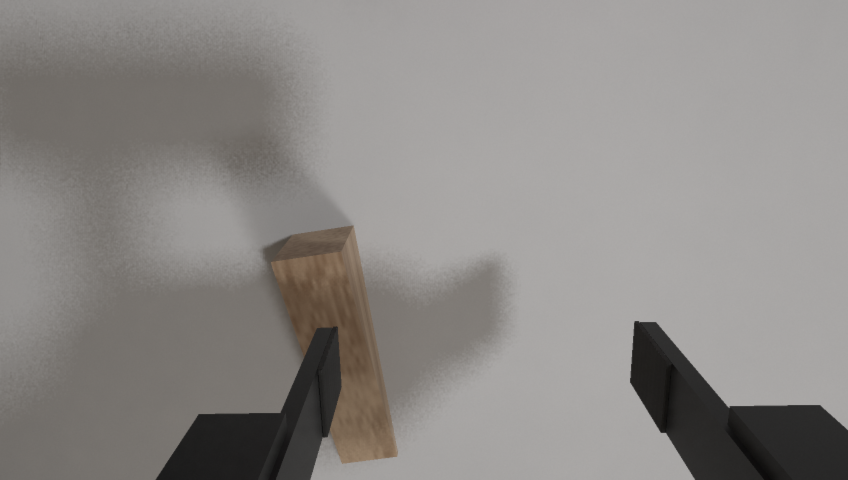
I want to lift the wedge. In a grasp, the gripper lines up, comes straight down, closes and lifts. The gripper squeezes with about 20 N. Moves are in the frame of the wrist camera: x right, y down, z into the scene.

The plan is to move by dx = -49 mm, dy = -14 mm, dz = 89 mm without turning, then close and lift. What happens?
It's held firmly, and lifts cleanly.

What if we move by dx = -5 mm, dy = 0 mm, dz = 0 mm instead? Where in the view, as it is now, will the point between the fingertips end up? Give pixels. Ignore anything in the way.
(462, 354)

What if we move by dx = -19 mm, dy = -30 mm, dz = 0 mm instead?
(397, 216)

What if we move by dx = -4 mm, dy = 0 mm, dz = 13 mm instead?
(462, 344)

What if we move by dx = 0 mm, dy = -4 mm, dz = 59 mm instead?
(466, 306)

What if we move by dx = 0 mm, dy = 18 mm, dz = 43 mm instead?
(470, 391)

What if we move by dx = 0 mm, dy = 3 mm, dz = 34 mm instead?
(473, 342)

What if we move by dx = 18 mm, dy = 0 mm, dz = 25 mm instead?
(547, 336)
